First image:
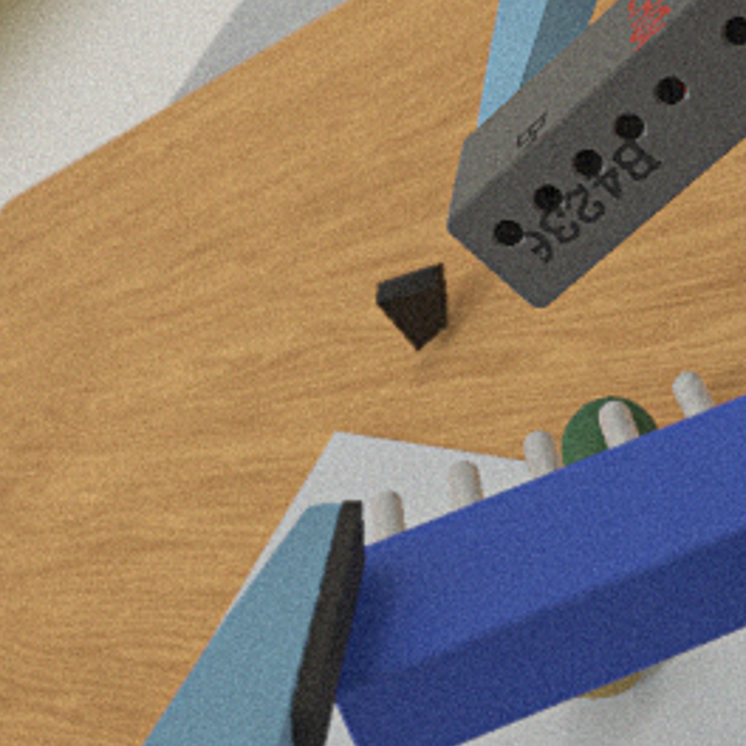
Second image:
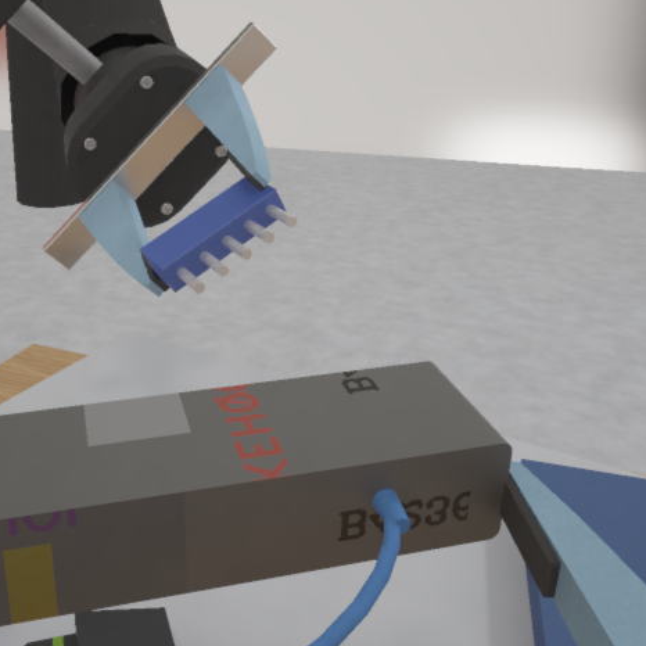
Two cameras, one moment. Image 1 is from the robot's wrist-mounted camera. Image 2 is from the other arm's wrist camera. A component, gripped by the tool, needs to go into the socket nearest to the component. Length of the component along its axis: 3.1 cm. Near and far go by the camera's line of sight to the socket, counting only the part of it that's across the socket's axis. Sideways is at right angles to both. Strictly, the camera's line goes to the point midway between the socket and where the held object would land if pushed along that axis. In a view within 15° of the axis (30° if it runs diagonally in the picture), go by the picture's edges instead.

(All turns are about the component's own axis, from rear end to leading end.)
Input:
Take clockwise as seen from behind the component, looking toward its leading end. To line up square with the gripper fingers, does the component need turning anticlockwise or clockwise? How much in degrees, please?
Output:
19 degrees clockwise
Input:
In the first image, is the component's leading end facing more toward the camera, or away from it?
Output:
away
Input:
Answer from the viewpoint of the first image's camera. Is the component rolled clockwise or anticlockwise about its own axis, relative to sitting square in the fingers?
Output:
anticlockwise
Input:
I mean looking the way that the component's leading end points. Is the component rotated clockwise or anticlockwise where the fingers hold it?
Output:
anticlockwise
